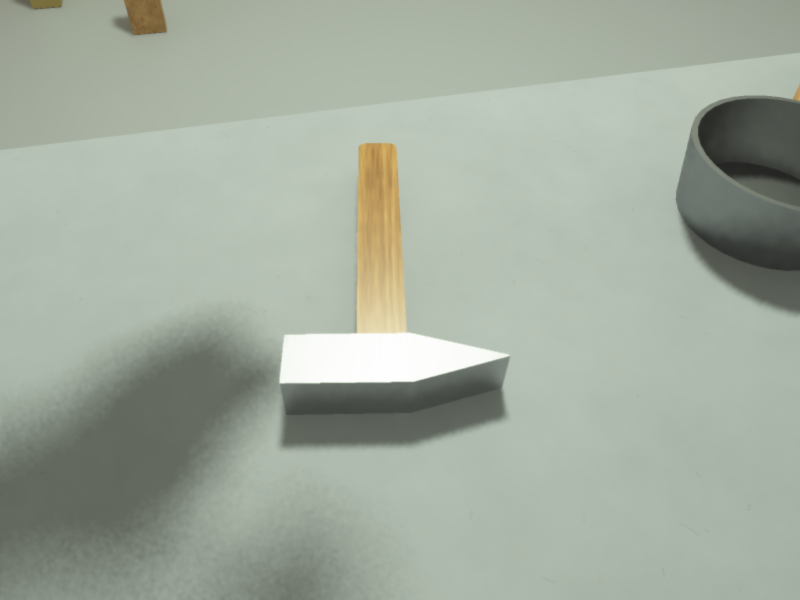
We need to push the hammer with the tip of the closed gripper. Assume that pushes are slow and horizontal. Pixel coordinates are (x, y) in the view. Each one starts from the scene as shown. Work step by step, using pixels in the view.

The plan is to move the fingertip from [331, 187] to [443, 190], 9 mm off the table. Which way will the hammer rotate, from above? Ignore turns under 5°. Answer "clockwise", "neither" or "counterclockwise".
Center of mass: [375, 359]
Looking along the push, its line passes 132 mm left of the center of mass.
Pushing on the left turns it clockwise.
Answer: clockwise

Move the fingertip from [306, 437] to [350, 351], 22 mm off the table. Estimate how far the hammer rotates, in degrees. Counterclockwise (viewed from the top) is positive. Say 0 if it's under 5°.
Center of mass: [375, 359]
Looking along the push, its line passes 10 mm left of the center of mass.
Pushing on the left turns it clockwise.
Answer: -27

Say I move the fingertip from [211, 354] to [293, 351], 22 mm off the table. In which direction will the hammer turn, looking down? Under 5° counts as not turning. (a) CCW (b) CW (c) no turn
Center of mass: [375, 359]
The line of the push goes through the center of mass.
That leaves almost no lever to turn it.
Answer: c

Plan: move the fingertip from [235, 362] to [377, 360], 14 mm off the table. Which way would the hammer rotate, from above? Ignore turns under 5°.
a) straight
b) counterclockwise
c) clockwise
Center of mass: [375, 359]
Looking along the push, its line passes 2 mm right of the center of mass.
That leaves almost no lever to turn it.
Answer: a

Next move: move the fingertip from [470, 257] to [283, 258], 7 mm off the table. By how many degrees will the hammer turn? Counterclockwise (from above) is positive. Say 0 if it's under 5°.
Center of mass: [375, 359]
Looking along the push, its line passes 74 mm right of the center of mass.
Pushing on the right turns it counterclockwise.
Answer: 49
